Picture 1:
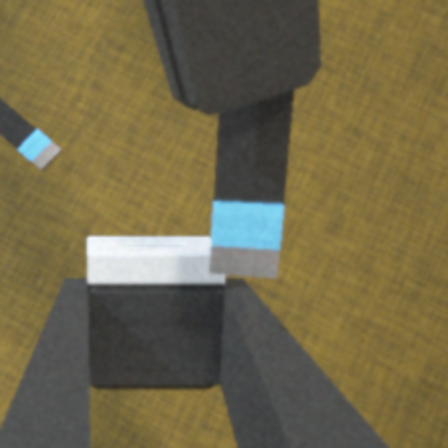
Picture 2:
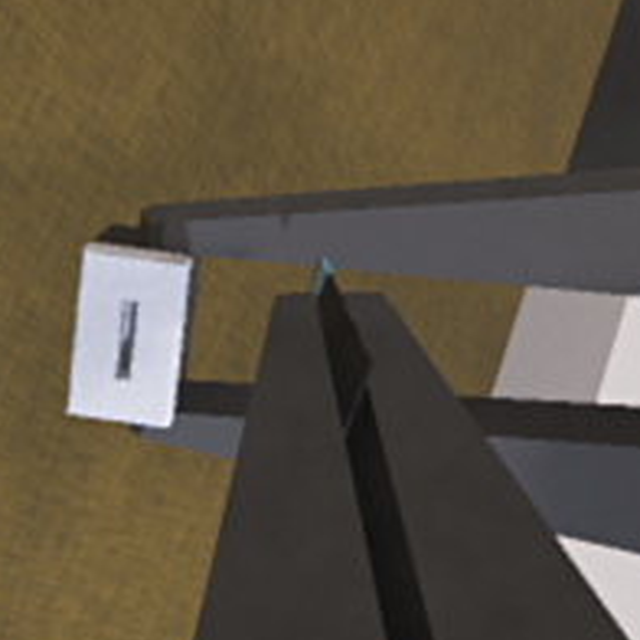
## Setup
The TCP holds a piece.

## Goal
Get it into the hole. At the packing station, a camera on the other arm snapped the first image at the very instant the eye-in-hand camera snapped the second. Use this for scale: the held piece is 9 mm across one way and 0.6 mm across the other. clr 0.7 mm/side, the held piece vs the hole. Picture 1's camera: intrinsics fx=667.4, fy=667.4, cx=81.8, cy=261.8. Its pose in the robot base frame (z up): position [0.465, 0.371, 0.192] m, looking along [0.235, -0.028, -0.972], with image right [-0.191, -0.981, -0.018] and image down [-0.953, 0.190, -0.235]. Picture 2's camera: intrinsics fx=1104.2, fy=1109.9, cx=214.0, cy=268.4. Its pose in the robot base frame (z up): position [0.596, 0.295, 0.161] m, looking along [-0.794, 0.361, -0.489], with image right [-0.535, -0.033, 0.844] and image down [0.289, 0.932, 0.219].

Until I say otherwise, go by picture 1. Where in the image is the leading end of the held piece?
[242, 275]
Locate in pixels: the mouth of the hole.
[152, 243]
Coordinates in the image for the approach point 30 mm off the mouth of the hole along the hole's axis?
[157, 57]
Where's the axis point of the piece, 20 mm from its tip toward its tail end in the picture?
[254, 125]
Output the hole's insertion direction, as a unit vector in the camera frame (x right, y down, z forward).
[0.00, 0.97, 0.23]
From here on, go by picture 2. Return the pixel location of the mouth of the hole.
[125, 339]
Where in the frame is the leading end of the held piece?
[308, 288]
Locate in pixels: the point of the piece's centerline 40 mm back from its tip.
[344, 383]
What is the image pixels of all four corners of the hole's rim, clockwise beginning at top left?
[122, 299], [137, 301], [129, 379], [114, 377]
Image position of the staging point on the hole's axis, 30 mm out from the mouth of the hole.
[79, 413]
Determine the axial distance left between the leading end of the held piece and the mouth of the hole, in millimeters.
0.3 mm
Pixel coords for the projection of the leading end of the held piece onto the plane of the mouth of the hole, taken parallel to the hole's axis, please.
[308, 288]
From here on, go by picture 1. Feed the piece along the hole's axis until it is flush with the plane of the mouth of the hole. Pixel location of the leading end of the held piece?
[242, 277]
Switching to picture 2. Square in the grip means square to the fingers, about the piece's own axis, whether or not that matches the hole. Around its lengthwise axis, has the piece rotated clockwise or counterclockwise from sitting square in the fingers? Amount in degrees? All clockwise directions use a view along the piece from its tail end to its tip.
clockwise, 21°
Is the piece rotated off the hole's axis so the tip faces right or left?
left
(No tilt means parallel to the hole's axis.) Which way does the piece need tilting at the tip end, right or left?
Right
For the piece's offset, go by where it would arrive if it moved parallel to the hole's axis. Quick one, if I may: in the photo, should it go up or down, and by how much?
Down, 7.1 mm
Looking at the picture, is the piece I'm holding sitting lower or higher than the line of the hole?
higher
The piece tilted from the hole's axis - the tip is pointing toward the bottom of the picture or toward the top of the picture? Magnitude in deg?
up, 1°
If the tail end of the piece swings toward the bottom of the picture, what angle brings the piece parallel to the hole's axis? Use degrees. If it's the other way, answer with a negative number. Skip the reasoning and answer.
-1
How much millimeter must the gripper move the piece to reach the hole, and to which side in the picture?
23.3 mm to the left
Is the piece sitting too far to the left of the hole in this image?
No
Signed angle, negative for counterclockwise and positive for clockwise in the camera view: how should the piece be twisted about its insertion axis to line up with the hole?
-13°
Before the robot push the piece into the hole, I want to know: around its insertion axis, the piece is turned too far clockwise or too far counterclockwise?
Too far clockwise
